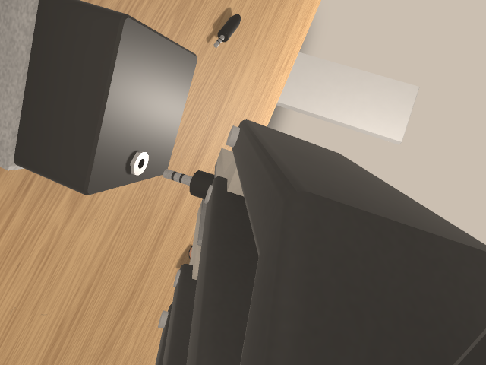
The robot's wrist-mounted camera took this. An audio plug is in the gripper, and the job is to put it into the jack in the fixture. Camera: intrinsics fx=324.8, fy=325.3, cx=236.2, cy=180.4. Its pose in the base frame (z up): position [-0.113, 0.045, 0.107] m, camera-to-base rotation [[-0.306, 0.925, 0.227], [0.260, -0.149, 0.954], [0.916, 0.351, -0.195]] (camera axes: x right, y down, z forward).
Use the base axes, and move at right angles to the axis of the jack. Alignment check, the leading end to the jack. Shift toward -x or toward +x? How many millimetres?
+x, 1 mm
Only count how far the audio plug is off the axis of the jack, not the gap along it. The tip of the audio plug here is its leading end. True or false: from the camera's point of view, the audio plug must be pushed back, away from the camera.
True
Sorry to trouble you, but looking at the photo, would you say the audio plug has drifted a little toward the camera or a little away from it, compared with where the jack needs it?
toward
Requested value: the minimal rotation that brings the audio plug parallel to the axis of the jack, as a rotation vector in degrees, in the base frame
[-7, 6, 0]
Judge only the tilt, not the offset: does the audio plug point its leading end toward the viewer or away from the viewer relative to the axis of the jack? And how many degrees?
away, 9°
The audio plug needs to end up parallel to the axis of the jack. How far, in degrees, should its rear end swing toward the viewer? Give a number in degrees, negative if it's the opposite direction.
-9
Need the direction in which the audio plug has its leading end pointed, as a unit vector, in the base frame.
[0.10, 0.13, -0.99]
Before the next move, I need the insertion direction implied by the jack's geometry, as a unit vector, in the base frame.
[0.00, 0.00, -1.00]
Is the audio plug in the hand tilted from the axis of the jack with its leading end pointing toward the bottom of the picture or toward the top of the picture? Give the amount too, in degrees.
down, 4°
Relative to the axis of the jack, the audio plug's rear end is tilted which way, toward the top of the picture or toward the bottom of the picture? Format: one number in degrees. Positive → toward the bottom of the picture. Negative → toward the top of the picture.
-4
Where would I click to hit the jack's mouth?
x=141, y=163
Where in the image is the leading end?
x=164, y=173
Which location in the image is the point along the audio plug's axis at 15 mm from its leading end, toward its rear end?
x=198, y=183
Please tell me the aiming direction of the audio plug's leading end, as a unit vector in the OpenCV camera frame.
[-0.90, -0.27, 0.34]
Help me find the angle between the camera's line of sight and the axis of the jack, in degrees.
62°
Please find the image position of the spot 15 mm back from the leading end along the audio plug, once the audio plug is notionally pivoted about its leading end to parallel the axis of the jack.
x=199, y=186
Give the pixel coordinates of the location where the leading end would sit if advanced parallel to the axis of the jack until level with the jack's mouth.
x=138, y=162
